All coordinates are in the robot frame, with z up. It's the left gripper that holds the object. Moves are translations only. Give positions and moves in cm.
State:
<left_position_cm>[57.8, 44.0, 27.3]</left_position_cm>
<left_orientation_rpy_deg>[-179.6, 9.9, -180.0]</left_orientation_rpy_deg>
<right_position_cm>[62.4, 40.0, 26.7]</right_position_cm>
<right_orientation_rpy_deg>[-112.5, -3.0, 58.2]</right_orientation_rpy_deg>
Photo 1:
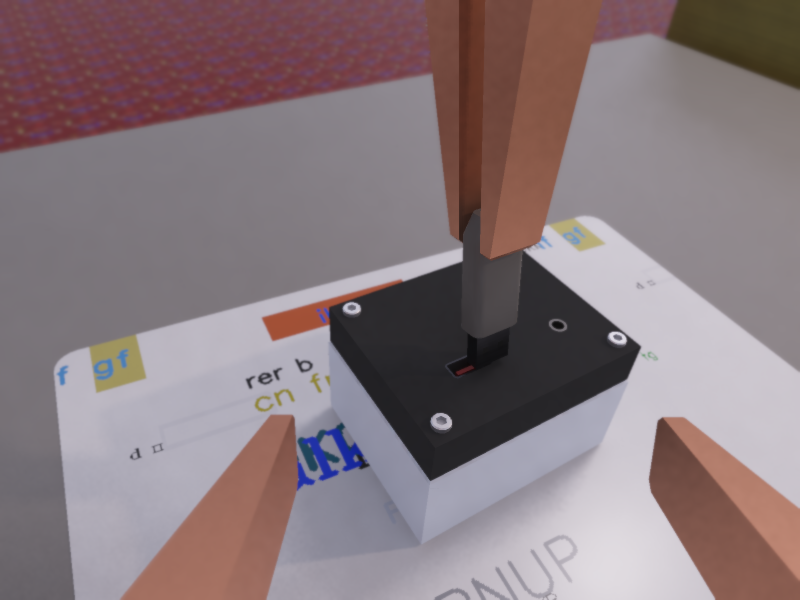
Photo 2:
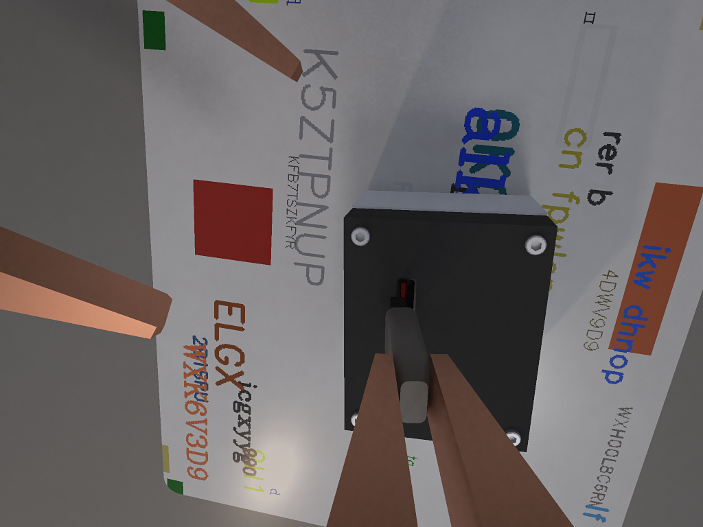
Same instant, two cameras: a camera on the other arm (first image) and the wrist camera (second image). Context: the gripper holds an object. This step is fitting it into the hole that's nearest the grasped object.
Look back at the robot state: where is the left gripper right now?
[57.8, 44.0, 27.3]
